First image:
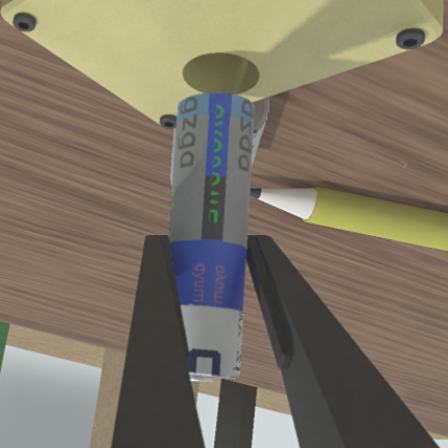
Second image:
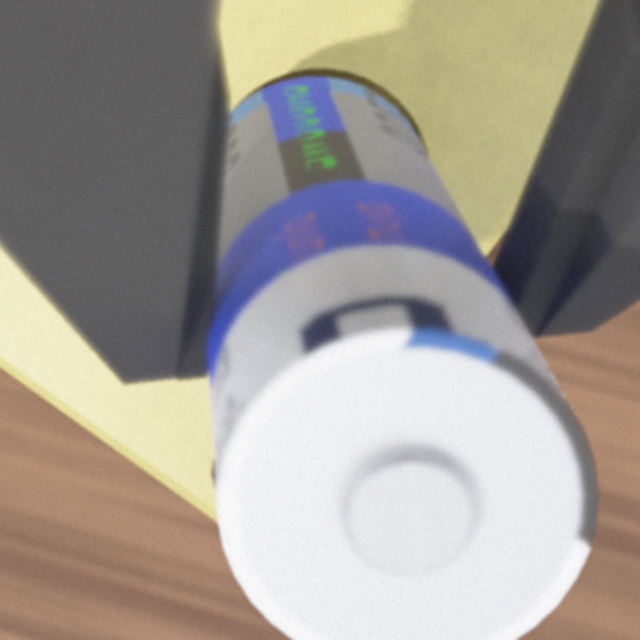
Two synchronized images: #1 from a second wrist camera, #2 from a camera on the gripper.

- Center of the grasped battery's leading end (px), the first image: (215, 105)
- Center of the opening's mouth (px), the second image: (317, 178)
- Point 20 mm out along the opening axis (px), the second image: (309, 201)
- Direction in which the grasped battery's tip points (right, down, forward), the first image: [0.09, -0.99, 0.13]
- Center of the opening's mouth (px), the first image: (220, 75)
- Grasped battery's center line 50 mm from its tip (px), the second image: (375, 402)
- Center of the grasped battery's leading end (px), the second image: (311, 187)
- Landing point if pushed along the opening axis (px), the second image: (314, 178)

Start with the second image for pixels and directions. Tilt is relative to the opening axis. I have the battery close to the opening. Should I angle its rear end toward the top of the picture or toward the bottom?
Top
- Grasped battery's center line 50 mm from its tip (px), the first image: (203, 310)
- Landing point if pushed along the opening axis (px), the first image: (219, 75)
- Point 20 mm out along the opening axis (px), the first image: (211, 147)

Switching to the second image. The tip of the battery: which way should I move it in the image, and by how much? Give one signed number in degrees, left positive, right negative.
-6.1°

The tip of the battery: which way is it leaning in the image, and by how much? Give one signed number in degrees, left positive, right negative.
6.1°

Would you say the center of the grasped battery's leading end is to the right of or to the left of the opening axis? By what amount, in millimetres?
0 mm
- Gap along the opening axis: 9 mm

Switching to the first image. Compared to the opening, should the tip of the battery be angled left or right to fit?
Right.

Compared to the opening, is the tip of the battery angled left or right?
Left.
